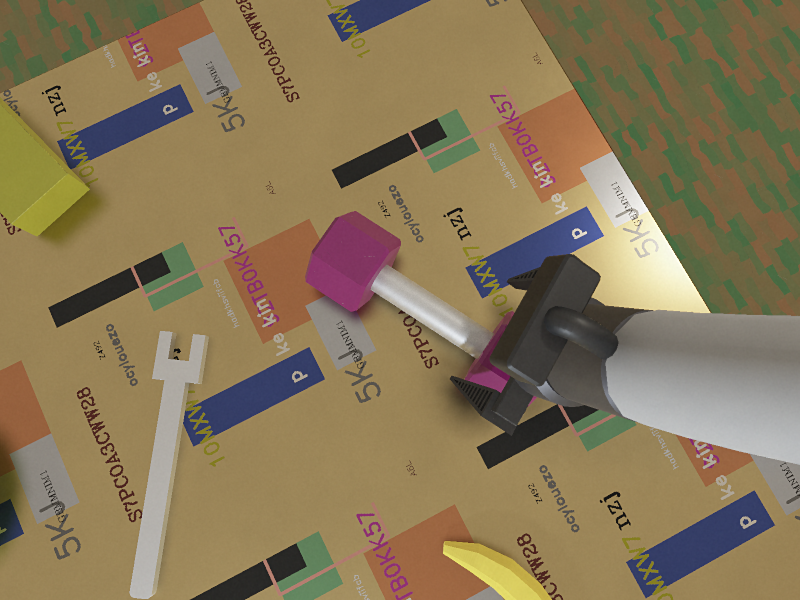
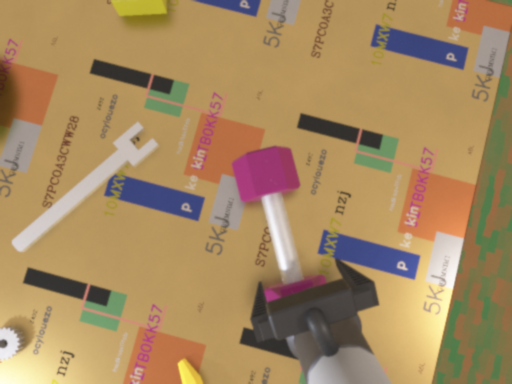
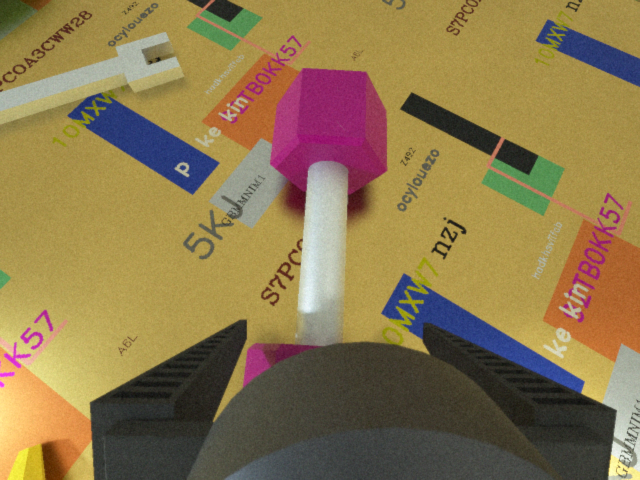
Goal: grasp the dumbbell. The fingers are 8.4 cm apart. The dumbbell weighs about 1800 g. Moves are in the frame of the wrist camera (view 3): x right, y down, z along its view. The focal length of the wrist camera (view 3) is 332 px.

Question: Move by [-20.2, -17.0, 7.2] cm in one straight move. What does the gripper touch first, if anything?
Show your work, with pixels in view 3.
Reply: Path of the gripper's tip: [335, 330] to [39, 57]
Height above the table: 4.2 cm to 2.5 cm
After 5.1 cm, a finger hits the dumbbell at [342, 273].
Answer: The dumbbell
